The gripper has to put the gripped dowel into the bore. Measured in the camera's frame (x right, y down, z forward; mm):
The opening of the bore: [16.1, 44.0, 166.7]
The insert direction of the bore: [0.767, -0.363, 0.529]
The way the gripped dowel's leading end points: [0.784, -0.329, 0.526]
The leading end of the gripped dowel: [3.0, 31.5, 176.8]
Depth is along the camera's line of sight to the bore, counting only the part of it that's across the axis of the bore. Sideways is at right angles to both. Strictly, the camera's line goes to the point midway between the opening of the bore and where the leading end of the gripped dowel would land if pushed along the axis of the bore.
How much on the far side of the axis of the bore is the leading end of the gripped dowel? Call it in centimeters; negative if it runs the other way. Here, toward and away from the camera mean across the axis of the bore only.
0.75
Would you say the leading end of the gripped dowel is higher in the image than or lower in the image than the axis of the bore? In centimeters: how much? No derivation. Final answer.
Higher, 1.94 cm
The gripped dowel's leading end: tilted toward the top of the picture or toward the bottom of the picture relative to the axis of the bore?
Down
